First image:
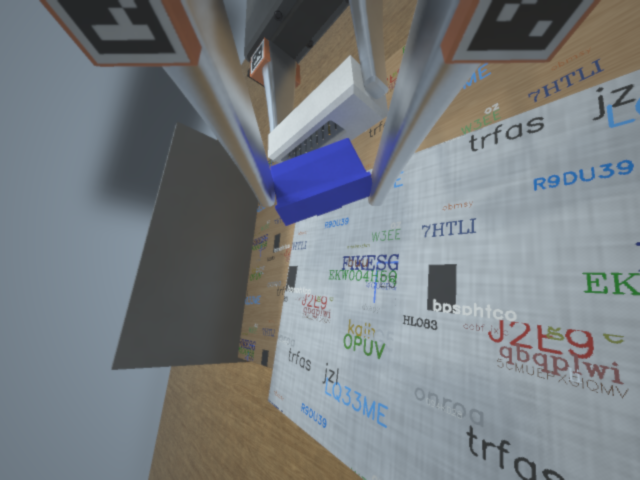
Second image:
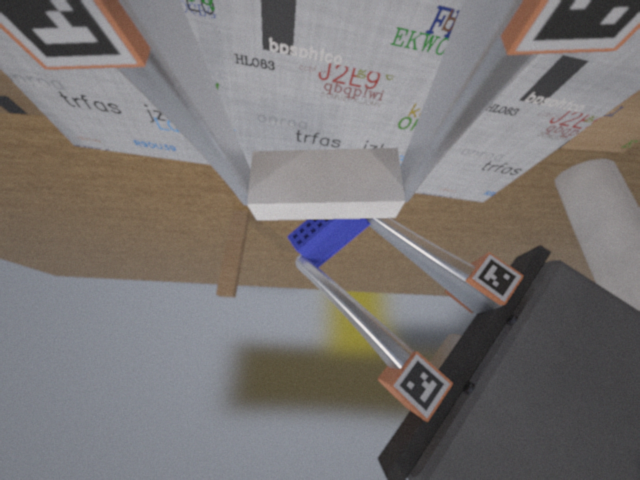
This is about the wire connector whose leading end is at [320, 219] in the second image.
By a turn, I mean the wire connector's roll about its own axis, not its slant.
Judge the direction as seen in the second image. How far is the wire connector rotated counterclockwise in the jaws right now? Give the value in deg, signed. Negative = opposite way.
-14
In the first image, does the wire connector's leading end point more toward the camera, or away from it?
Away
